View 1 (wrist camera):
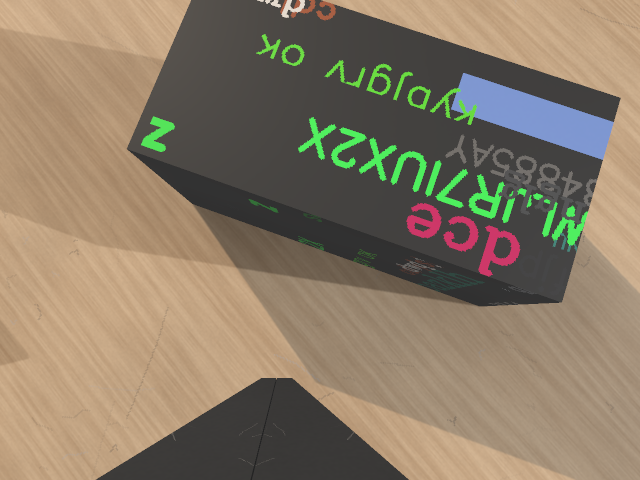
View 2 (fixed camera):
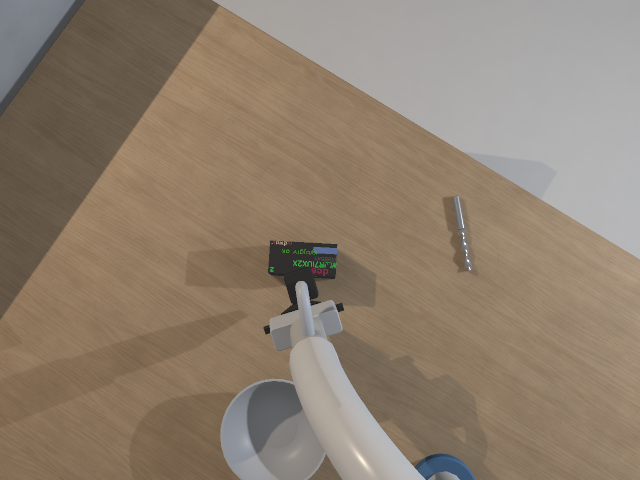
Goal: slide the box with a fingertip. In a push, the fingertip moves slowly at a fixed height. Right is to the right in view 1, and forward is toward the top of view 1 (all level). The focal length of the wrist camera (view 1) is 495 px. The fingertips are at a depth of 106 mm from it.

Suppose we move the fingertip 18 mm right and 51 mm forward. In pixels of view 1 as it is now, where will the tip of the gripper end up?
(358, 169)

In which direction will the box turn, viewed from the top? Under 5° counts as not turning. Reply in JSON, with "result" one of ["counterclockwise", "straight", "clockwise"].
{"result": "straight"}

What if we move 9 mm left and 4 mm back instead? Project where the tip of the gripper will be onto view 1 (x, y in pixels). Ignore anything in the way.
(237, 417)

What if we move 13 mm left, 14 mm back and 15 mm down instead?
(230, 449)

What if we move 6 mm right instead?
(305, 398)

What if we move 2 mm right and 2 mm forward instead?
(286, 387)
